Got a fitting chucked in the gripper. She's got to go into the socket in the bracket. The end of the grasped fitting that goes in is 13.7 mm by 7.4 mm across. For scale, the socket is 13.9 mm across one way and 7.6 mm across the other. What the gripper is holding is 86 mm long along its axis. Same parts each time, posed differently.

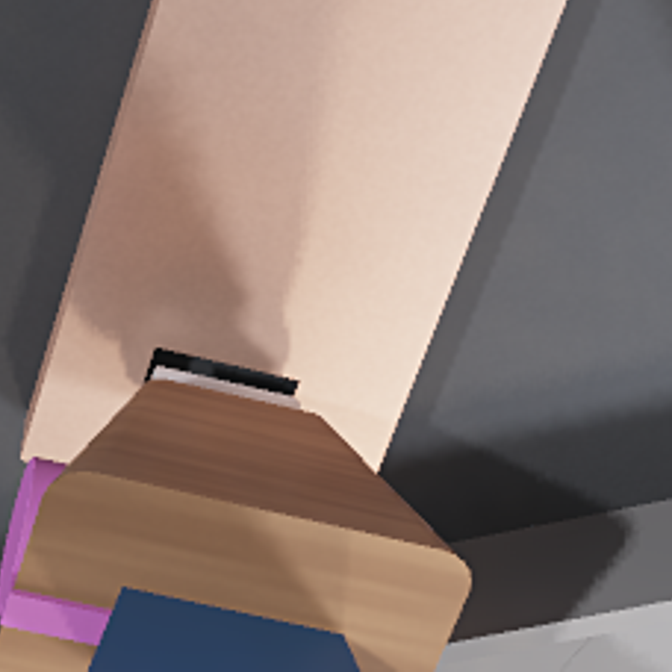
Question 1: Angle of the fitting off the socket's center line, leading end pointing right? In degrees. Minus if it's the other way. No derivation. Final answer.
0

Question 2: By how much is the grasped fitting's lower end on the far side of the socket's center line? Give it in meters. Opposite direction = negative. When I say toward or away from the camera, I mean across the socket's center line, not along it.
0.0000

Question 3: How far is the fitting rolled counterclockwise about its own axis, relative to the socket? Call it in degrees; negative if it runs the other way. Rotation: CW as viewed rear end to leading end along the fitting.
0

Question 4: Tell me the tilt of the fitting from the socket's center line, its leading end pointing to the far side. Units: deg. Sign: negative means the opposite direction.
0
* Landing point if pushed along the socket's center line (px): (216, 396)
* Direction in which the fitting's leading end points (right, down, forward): [0.00, -0.41, 0.91]

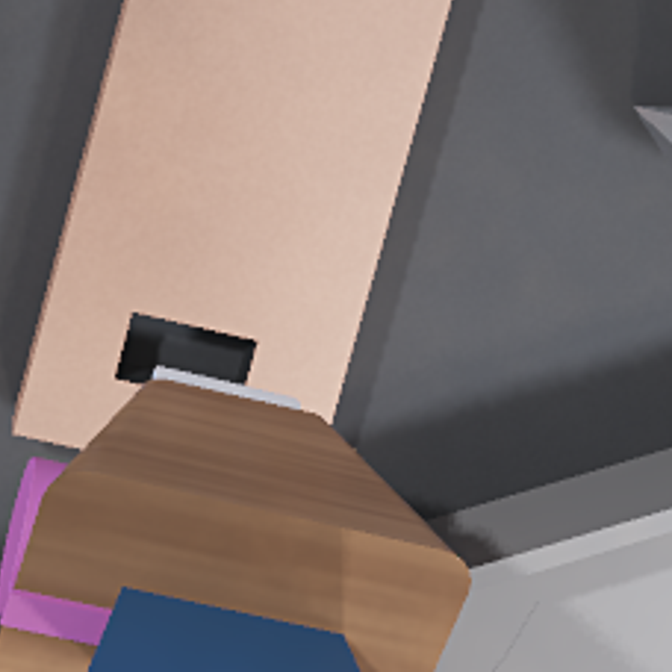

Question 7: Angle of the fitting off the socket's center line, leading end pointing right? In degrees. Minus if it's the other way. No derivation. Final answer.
8

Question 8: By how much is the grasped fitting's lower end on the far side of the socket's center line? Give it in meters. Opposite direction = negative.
-0.0048

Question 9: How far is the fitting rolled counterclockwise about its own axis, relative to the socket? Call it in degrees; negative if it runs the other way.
0

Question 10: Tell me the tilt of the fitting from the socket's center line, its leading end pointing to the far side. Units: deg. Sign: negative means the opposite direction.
-15
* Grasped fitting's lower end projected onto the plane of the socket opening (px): (193, 313)
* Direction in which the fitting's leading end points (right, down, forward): [0.00, -0.41, 0.91]

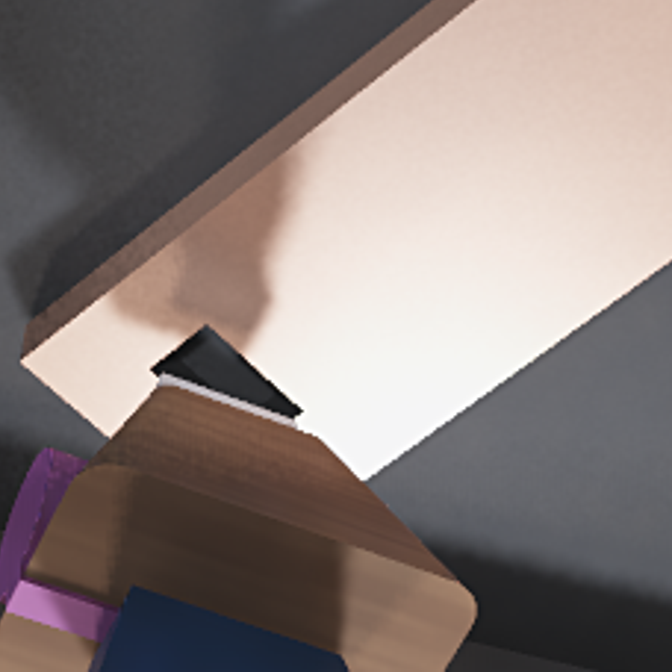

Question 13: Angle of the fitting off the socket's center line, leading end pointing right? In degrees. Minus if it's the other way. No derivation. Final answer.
0

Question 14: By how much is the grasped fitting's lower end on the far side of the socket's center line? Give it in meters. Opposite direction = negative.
-0.0013

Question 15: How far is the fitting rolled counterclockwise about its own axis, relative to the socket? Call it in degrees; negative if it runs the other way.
24

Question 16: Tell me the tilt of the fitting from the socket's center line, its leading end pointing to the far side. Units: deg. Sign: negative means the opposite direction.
1
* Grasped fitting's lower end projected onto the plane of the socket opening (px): (213, 379)
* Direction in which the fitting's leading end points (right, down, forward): [0.00, -0.39, 0.92]

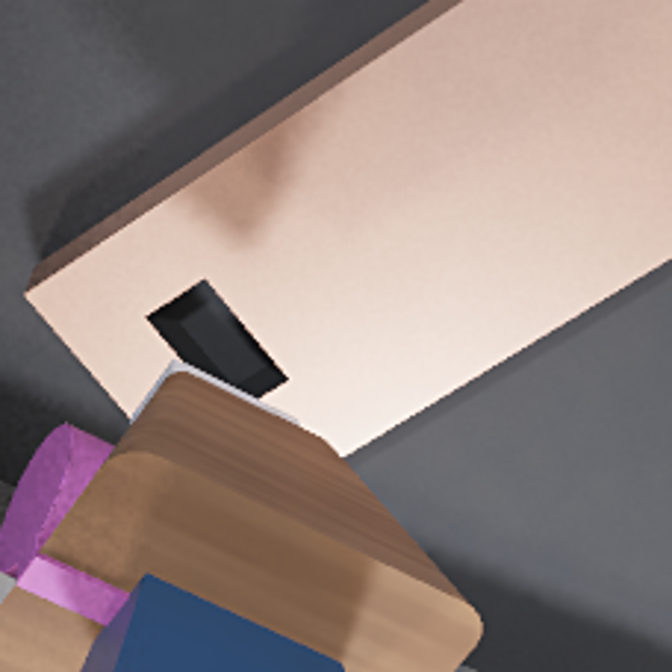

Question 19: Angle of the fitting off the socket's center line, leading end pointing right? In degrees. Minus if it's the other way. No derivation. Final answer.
-6

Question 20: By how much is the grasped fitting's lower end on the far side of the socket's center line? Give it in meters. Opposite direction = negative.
-0.0018

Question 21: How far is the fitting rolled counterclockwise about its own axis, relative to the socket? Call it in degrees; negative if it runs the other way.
21

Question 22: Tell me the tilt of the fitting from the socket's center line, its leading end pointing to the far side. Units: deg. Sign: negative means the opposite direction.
-5
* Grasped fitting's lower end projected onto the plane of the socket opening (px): (227, 334)
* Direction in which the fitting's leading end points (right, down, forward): [0.00, -0.41, 0.91]

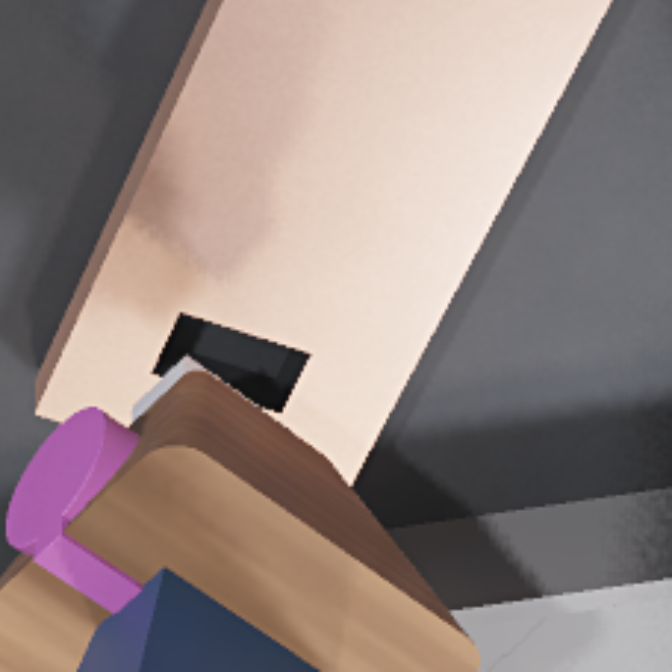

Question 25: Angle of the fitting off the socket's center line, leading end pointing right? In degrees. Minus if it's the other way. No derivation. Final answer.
3

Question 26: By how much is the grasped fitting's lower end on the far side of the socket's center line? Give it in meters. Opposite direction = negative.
-0.0019

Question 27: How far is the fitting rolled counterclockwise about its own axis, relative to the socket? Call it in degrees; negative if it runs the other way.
-19

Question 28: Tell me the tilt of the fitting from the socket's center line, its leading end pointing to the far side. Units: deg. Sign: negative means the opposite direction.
-1
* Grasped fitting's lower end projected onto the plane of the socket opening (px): (208, 350)
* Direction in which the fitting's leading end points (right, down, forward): [0.00, -0.41, 0.91]
